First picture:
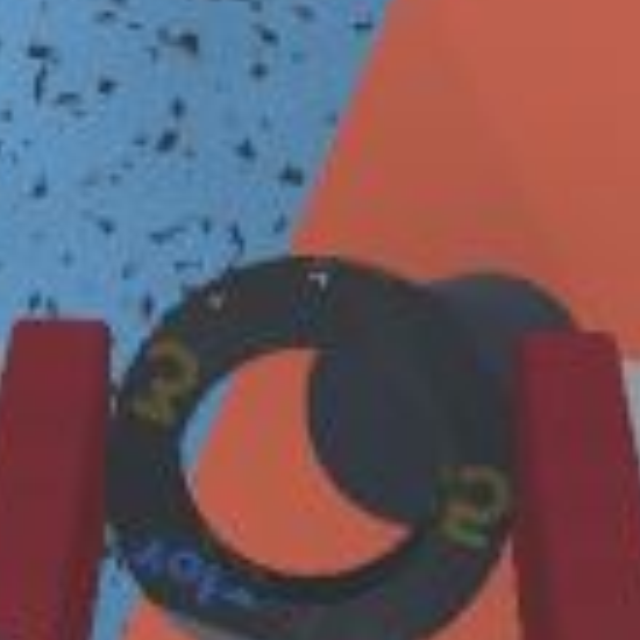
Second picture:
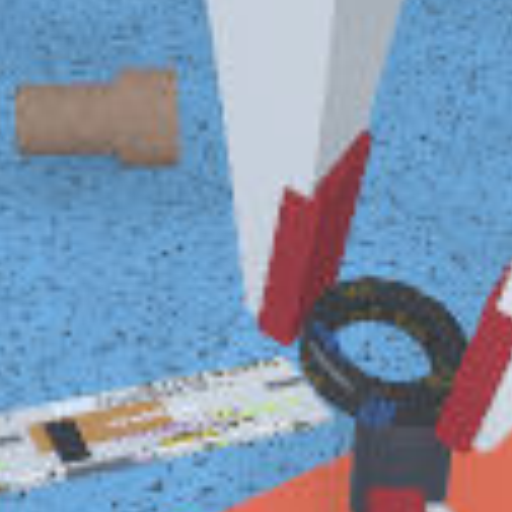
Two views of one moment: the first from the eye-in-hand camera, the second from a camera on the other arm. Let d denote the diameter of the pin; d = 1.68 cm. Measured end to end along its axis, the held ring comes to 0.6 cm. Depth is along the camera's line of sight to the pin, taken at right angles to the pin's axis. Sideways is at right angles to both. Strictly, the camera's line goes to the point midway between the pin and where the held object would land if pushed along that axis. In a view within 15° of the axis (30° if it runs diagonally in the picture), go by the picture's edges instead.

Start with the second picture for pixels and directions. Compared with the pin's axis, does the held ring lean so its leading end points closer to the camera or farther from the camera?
Farther
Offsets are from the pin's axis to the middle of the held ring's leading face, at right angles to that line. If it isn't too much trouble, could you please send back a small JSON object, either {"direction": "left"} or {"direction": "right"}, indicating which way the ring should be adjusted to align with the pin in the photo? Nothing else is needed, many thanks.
{"direction": "right"}
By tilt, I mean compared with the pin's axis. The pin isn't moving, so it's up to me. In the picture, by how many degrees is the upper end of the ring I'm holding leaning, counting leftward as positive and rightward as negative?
-13°
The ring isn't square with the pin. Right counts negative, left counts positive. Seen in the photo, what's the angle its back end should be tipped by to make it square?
13°
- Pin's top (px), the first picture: [410, 411]
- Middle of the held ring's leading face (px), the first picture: [311, 450]
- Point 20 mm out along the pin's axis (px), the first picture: [321, 447]
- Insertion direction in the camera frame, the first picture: [0.32, 0.02, 0.95]
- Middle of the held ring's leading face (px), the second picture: [379, 362]
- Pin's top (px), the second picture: [406, 406]
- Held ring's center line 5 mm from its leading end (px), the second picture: [387, 342]
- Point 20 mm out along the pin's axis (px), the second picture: [414, 301]
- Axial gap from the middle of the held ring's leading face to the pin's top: 8 mm
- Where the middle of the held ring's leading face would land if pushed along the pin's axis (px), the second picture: [376, 404]
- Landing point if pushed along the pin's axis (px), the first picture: [347, 435]
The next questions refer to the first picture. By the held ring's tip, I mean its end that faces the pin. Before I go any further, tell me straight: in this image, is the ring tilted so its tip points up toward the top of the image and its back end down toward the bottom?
Yes
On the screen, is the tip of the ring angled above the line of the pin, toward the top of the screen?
Yes
